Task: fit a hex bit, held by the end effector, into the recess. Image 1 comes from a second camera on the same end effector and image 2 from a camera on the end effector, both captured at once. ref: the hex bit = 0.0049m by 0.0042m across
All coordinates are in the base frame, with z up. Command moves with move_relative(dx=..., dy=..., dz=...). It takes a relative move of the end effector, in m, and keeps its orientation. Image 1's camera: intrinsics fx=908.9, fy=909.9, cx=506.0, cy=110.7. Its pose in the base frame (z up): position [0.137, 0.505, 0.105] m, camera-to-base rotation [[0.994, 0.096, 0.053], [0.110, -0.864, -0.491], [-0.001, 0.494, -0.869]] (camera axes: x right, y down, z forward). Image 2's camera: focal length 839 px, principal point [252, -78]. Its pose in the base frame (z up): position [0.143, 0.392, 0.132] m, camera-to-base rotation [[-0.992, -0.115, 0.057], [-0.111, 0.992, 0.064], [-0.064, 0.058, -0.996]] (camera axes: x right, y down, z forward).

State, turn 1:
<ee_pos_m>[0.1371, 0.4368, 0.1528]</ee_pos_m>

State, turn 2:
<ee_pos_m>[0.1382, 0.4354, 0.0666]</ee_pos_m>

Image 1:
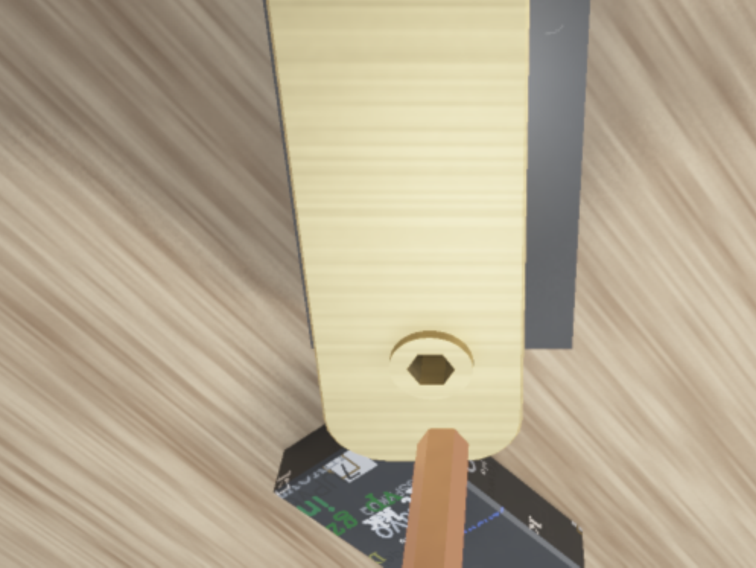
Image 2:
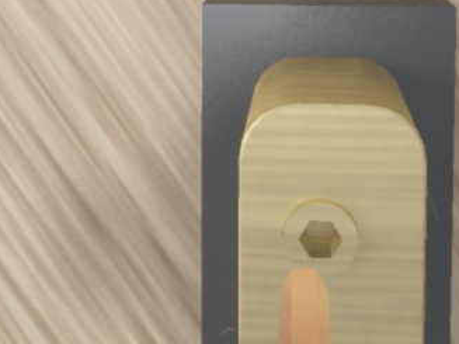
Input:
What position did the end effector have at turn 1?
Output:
[0.1371, 0.4368, 0.1528]
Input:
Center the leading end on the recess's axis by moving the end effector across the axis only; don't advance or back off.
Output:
move_relative(dx=-0.0018, dy=-0.0010, dz=0.0000)
